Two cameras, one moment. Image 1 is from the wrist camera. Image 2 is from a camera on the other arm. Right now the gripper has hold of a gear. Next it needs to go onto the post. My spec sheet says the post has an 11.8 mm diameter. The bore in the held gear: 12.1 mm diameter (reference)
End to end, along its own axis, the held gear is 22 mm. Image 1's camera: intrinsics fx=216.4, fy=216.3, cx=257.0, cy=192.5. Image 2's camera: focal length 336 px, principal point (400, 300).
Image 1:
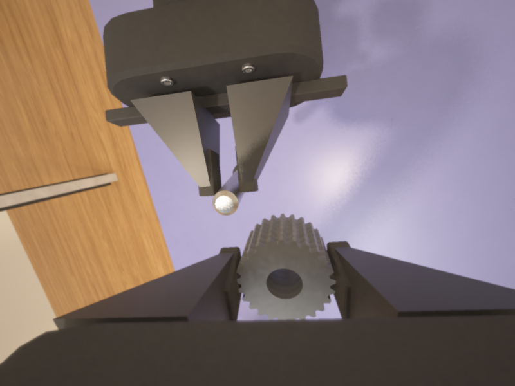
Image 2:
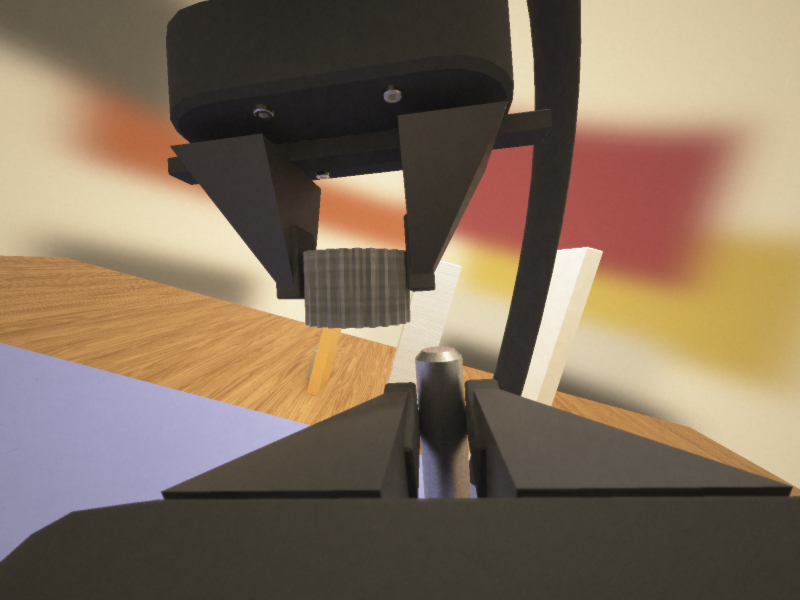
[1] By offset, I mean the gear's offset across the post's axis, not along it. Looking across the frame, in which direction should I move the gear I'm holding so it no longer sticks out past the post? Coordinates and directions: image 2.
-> To the right.
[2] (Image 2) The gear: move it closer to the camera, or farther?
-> Closer
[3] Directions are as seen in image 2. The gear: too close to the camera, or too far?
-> Too far
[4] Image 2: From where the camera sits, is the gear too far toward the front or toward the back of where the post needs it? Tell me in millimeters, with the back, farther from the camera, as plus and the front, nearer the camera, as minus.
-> +23 mm
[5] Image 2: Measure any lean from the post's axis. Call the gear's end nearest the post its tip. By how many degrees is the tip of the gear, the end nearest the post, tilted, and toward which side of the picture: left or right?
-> 3° to the left
